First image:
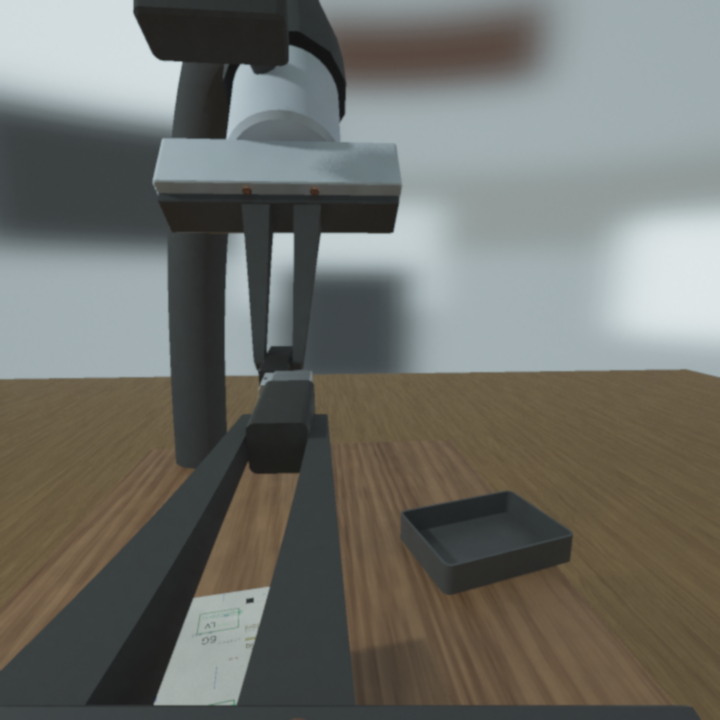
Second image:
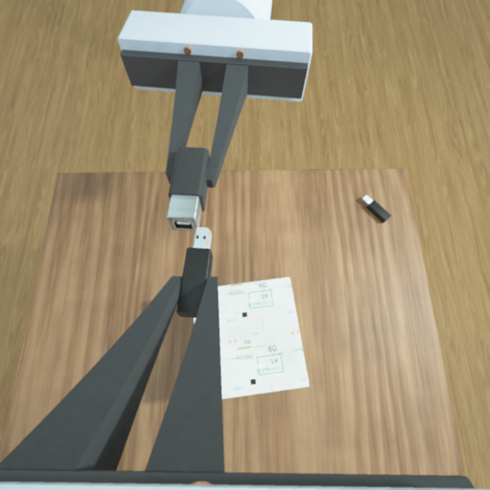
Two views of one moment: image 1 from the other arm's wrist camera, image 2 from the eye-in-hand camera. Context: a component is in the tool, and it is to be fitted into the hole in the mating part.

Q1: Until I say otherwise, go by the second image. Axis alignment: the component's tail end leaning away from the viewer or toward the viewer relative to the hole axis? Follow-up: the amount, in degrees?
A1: 0°

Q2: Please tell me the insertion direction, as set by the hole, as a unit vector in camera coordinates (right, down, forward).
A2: [0.06, -0.90, 0.44]

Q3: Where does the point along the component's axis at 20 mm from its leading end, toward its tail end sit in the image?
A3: (198, 267)

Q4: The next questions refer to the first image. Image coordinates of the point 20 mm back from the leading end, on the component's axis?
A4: (276, 373)

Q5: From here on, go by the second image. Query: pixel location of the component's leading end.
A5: (203, 230)

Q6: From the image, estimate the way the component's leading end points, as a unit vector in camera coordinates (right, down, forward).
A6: [0.06, -0.90, 0.44]

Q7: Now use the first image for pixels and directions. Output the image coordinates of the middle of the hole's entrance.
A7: (294, 387)

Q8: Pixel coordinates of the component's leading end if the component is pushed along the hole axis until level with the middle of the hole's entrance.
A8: (267, 394)

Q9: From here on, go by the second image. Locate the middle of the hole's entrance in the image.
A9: (183, 224)

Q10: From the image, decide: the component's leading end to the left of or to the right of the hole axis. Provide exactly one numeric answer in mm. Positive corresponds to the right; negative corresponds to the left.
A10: 10.3

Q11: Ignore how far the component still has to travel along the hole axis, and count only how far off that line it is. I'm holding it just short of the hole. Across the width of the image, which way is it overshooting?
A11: To the right.

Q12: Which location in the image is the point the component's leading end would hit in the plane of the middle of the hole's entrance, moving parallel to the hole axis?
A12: (203, 228)

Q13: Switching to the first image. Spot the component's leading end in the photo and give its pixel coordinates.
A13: (268, 393)

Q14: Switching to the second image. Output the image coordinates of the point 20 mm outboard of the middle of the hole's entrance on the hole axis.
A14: (176, 261)
